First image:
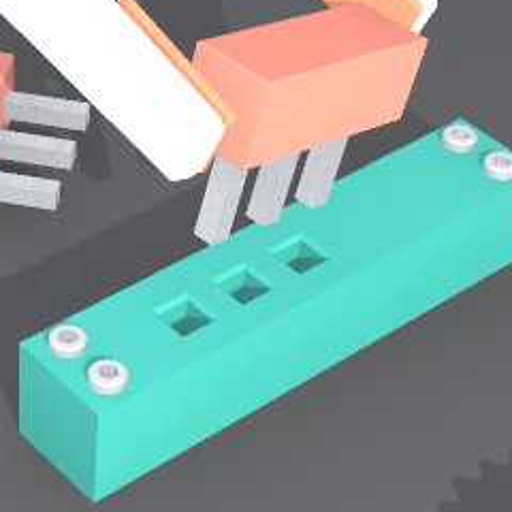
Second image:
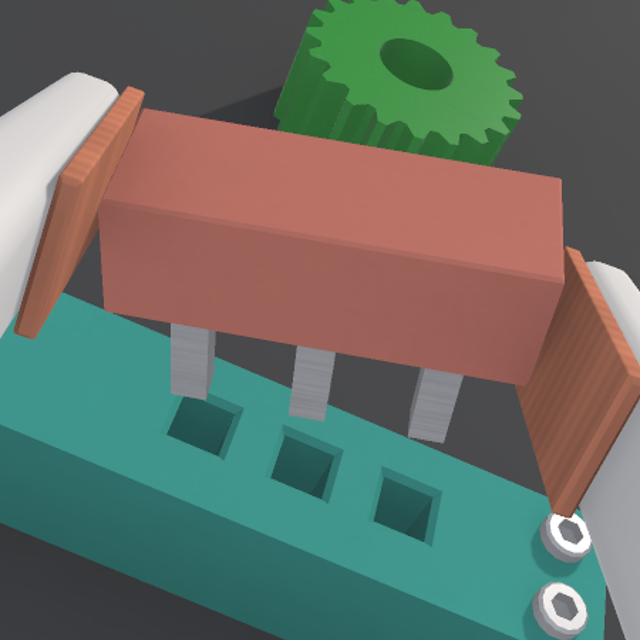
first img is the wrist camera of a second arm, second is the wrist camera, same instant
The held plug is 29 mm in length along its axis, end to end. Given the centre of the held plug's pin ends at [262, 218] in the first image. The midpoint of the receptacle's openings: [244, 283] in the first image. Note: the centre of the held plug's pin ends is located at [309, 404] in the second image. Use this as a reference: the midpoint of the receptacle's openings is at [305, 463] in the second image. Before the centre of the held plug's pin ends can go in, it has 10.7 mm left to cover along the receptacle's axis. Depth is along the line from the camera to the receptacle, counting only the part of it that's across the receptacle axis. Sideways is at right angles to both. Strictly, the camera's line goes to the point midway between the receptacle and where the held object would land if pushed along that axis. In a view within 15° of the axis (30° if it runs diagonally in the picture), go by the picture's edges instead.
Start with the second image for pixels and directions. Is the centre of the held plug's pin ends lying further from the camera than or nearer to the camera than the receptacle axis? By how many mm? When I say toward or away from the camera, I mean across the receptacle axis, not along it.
Nearer, 1.4 mm

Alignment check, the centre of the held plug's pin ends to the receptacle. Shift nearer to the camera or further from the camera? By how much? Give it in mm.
Further, 1.4 mm

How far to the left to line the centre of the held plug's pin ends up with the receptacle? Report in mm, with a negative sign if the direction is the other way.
-2.7

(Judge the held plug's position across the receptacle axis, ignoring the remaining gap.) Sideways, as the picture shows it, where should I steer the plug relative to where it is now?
Further right

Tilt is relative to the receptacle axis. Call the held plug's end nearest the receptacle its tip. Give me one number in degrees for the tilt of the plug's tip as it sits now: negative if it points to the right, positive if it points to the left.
-13°

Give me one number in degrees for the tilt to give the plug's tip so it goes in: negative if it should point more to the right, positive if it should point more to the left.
+13°

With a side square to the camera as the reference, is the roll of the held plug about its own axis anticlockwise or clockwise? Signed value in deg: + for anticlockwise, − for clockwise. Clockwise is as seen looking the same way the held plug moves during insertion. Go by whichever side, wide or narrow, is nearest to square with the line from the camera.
-2

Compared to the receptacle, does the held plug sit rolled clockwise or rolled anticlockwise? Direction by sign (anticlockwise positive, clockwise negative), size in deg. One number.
5

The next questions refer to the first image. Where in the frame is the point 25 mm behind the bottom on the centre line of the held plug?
[310, 63]

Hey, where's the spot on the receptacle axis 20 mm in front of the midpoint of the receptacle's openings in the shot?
[258, 177]

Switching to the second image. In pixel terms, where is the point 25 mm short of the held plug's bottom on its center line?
[335, 220]

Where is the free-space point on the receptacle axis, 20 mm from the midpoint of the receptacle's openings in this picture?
[369, 355]

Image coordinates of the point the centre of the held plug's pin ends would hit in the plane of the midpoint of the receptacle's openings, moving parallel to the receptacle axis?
[278, 459]

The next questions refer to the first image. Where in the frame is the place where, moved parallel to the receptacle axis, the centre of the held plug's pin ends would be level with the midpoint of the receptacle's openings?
[254, 272]
